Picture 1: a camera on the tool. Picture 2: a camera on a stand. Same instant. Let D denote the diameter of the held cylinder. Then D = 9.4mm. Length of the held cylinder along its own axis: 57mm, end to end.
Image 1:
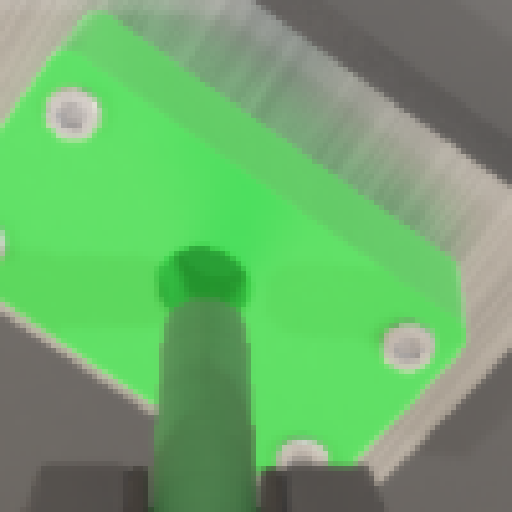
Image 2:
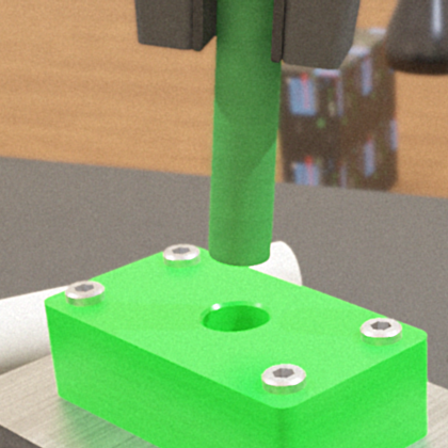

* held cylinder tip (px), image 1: [204, 337]
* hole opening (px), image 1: [202, 289]
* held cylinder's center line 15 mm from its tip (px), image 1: [204, 413]
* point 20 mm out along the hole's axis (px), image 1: [177, 380]
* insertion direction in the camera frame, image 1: [0.12, -0.25, 0.96]
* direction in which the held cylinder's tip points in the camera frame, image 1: [0.00, -0.25, 0.97]
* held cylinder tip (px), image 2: [239, 254]
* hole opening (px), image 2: [235, 316]
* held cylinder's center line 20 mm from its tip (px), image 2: [245, 125]
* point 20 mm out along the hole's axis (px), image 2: [225, 192]
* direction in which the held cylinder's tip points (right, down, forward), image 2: [-0.10, 0.86, 0.50]
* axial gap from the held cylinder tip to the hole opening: 10 mm
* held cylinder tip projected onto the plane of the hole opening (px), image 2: [244, 317]
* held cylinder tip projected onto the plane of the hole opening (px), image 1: [216, 292]
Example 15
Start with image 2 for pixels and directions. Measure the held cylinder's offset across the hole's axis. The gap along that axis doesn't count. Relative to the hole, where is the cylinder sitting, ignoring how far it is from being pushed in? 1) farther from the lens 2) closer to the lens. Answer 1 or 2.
2
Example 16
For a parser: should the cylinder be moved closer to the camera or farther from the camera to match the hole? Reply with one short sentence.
It should be moved farther from the camera.
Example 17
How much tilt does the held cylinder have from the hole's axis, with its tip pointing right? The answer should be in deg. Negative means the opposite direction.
-7
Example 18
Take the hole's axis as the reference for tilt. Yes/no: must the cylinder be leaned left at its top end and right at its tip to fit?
yes
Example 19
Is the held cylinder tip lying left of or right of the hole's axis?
right
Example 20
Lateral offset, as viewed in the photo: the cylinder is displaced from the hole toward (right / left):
Right
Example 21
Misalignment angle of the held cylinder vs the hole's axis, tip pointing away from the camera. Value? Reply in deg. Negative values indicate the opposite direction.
+2
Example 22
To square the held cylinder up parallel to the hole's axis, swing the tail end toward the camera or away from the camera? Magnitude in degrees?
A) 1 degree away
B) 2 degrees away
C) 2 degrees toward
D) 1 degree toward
B
